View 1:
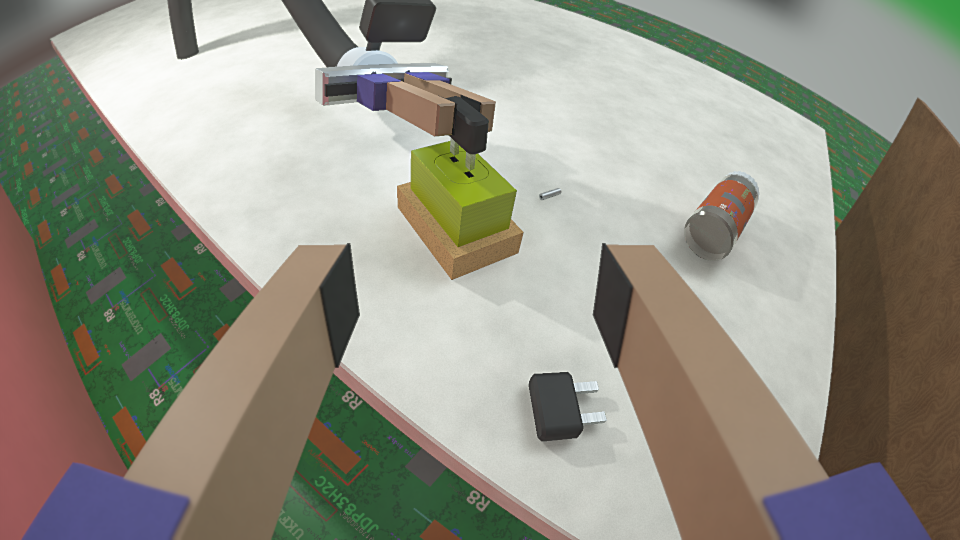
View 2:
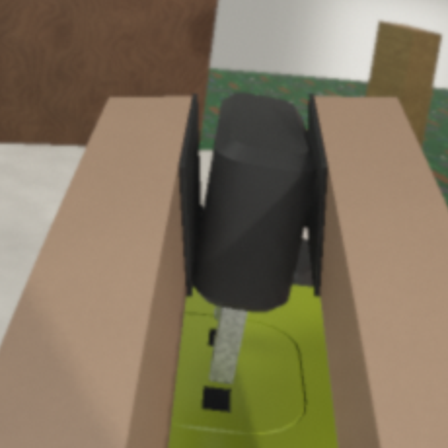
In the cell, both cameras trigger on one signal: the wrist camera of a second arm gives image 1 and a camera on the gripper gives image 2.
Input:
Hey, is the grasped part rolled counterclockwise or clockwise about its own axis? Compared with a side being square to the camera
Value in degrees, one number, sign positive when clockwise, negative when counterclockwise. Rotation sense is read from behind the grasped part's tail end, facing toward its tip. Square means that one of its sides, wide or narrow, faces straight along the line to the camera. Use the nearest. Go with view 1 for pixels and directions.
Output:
-33

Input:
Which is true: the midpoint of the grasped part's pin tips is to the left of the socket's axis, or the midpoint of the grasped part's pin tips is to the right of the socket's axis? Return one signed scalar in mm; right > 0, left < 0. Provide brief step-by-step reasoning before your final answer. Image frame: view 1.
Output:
Tip at (461, 160), socket at (461, 166)
Gap along the axis ≈ 5.7 mm
Pushed straight in, it lands at (461, 166)
Its miss has a component of 0.2 px left
Scale that way ≈ 1.33 px/mm
Offset = 0.2 / 1.33 = 0.2 mm
Answer: -0.2

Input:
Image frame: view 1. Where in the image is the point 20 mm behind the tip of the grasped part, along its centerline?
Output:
(463, 137)

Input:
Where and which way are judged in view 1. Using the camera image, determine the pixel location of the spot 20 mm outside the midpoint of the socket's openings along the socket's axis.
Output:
(463, 144)

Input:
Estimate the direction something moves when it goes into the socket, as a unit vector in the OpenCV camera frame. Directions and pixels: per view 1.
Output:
[-0.11, 0.67, 0.73]

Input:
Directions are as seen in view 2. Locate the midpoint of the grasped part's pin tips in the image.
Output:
(222, 342)

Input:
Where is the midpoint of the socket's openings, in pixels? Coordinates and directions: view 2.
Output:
(218, 366)

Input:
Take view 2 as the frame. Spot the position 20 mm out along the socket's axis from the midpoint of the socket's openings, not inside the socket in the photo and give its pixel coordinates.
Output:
(231, 275)

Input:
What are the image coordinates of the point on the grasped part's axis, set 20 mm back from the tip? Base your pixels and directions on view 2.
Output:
(240, 248)

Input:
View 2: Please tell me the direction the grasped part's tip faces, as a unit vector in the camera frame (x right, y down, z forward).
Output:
[-0.18, 0.95, 0.24]

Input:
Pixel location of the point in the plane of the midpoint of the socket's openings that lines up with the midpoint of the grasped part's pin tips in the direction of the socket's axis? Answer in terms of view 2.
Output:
(218, 367)
